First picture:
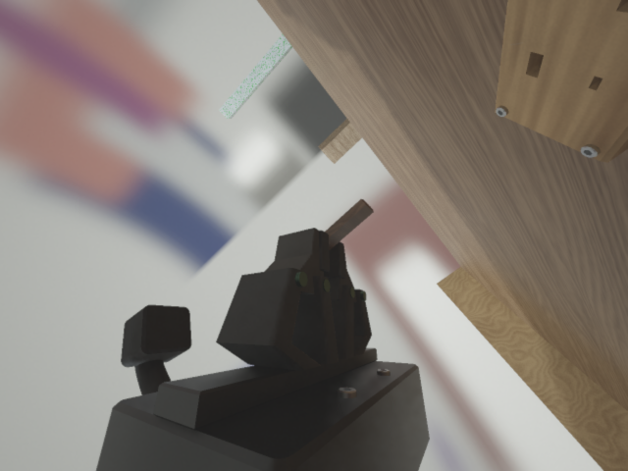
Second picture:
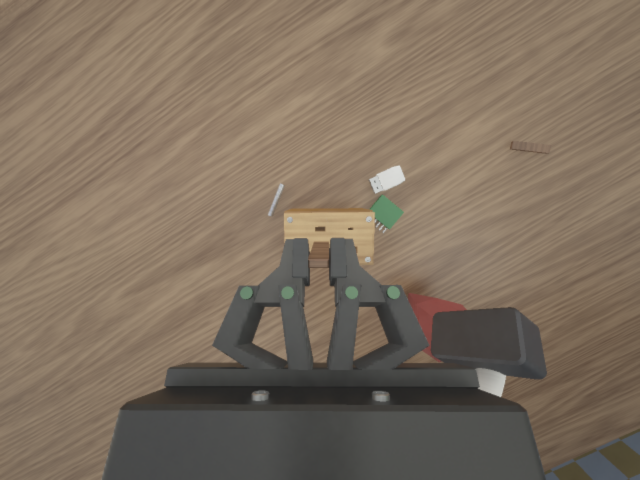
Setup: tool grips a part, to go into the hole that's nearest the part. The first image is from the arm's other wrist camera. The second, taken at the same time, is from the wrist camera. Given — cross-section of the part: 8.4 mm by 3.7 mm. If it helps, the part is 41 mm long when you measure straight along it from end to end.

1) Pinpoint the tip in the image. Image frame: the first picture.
(368, 204)

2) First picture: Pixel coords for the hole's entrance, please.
(534, 65)

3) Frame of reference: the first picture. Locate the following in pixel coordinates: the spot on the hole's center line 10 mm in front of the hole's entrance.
(506, 88)

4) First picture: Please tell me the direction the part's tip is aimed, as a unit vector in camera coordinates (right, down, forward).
[0.71, -0.66, -0.27]

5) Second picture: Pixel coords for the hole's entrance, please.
(320, 229)

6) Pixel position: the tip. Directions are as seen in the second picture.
(321, 244)

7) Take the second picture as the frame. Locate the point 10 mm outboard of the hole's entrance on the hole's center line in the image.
(320, 230)

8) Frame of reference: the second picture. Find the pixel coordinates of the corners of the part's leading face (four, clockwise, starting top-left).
(315, 242), (327, 242), (327, 246), (315, 246)

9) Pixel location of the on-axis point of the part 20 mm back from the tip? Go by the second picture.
(320, 252)

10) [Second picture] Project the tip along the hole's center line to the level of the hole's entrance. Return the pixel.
(320, 229)

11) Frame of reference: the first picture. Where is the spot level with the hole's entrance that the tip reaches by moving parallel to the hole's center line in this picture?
(533, 64)

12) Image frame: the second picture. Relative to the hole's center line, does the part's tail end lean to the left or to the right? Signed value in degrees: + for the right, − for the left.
-2

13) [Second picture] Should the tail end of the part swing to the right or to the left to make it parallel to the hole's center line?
right
